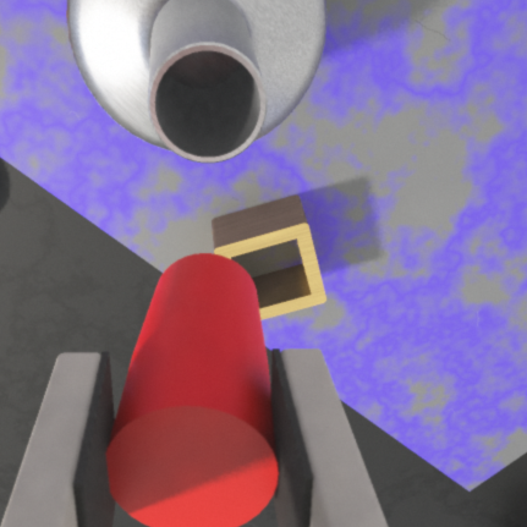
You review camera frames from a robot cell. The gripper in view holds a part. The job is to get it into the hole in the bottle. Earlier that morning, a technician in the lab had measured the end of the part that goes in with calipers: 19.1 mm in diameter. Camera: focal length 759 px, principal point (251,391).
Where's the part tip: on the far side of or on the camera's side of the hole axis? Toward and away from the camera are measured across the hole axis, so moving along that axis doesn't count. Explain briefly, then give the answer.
Leading end at (206,299), hole at (208,106)
Gap along the axis ≈ 40.5 mm
Pushed straight in, it lands at (198,191)
Its miss has a component of 84.0 px away from the camera
Scale that way ≈ 5.01 px/mm
Offset = 84.0 / 5.01 = 16.8 mm
Answer: far side
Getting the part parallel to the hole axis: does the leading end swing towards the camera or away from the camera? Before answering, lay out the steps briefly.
If it were straight, the part would be seen about 32° from end-on
It's seen about 29° from end-on
Its tail end leans 32 - 29 = 3° towards the camera, so its leading end points away from the camera
Answer: towards
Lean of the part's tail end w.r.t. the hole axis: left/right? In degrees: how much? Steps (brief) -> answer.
Leading end at (206,299)
30 mm back along its center line: (196,414)
If it were straight, that would be at (215,423)
The difference has a component of 17.9 px left
At about 7.74 px/mm, that's 17.9 / 7.74 = 2.3 mm
Its tail end leans asin(2.3 / 30) = 4° that way, so its leading end points right
Answer: left, 4 deg
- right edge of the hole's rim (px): (260,102)
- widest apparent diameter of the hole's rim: 107 px
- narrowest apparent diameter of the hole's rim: 105 px
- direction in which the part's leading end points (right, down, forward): [0.00, -0.59, 0.81]
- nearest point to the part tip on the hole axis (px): (219,200)
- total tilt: 6 deg
